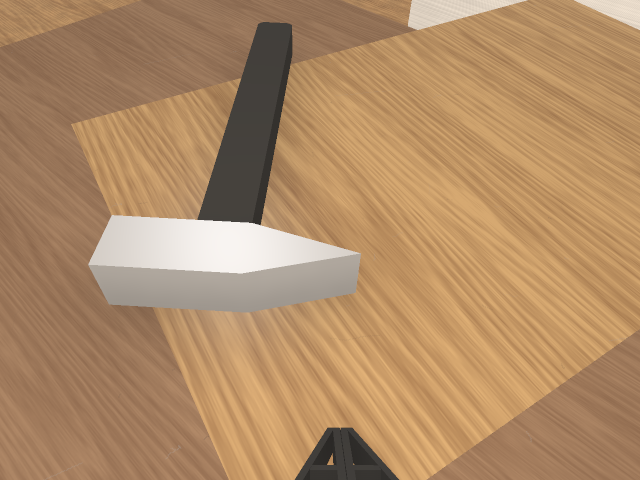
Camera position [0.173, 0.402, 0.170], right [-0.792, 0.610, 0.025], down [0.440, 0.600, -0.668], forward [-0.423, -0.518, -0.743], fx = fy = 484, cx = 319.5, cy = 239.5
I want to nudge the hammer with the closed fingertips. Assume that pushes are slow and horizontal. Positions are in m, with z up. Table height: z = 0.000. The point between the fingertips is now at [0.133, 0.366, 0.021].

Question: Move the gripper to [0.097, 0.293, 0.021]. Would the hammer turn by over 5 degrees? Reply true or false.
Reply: true
